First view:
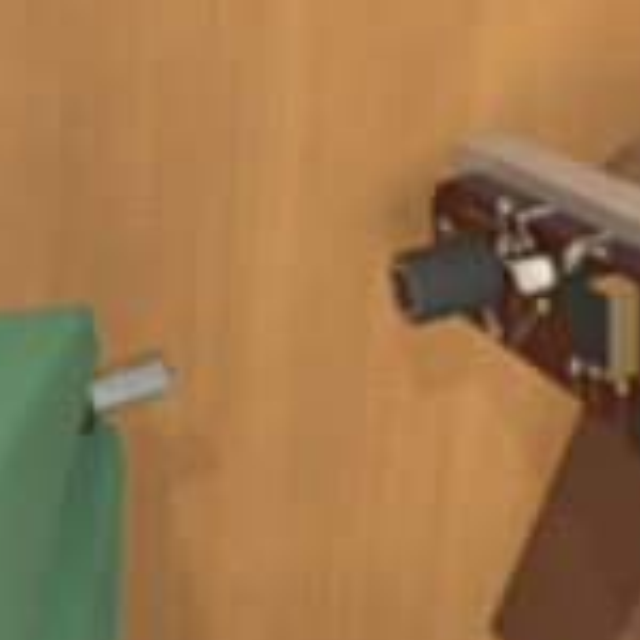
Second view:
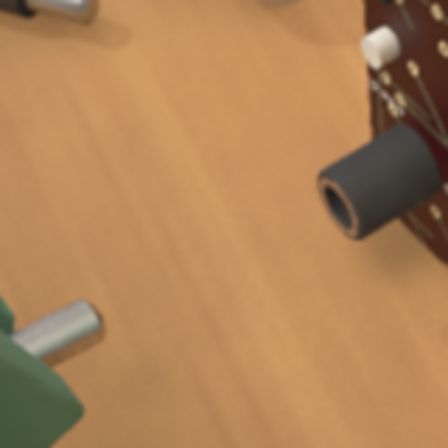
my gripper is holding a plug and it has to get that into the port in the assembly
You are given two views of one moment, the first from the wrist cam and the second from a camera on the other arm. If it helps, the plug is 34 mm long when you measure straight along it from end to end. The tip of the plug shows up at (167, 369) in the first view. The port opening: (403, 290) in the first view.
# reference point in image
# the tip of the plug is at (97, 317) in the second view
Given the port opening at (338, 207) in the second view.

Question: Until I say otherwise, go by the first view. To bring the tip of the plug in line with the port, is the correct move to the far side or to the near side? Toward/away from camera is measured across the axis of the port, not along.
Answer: far side

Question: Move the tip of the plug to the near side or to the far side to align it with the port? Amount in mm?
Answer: far side, 5 mm

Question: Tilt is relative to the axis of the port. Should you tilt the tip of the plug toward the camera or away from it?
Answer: toward

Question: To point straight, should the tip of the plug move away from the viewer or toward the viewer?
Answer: toward
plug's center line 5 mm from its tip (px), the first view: (128, 382)
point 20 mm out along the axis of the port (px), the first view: (258, 328)
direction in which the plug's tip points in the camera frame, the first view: [0.89, -0.27, 0.37]
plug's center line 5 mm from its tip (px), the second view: (58, 336)
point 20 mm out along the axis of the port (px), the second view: (202, 289)
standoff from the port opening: 33 mm
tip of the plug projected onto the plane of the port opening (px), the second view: (334, 175)
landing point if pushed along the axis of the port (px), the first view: (421, 302)
